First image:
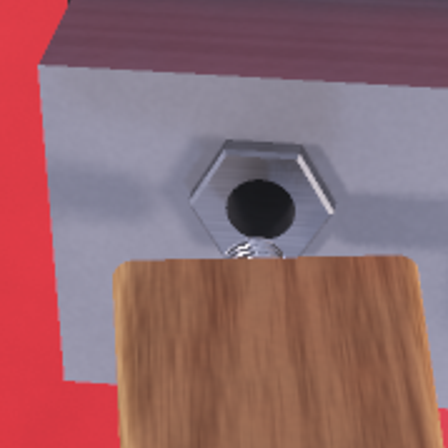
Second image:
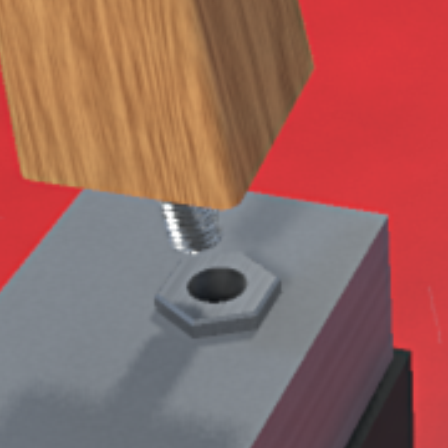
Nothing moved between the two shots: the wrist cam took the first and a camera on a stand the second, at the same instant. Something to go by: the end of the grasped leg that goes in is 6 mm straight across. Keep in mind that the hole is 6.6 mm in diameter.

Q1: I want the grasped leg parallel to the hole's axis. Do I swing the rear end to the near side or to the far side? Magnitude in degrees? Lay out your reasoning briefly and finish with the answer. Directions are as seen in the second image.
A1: If it were straight, the grasped leg would be seen about 55° from end-on
It's seen about 48° from end-on
Its rear end leans 55 - 48 = 7° to the near side, so its tip points to the far side
So: 7° to the far side
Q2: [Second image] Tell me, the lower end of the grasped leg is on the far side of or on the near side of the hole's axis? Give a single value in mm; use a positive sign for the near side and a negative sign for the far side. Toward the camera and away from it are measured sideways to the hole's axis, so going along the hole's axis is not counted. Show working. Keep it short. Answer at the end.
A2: The second image: tip at (196, 236), hole at (217, 285)
The first image: tip at (253, 262), hole at (260, 210)
Let g be the gap along the axis, d the offset away from the second image's camera, and s the offset to the right in the second image
s ≈ -1.8 mm
In the second image it looks 5.4 mm out along the axis: 0.81 g + 0.59 d = 5.4
In the first image it looks 0.3 mm across the axis (right is positive): -0.82 d - 0.57 s = 0.3
Solving: g = 6.0 mm, d = 0.9 mm
So: -0.9
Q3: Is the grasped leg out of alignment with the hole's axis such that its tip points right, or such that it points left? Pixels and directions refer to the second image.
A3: right
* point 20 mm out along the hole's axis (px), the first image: (236, 333)
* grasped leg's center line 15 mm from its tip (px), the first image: (262, 363)
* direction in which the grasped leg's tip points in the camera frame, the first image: [-0.05, -0.63, 0.77]
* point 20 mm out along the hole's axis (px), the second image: (203, 130)
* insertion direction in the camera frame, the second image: [0.01, 0.85, 0.53]
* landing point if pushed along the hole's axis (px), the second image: (200, 281)
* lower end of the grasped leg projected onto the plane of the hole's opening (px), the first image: (260, 228)
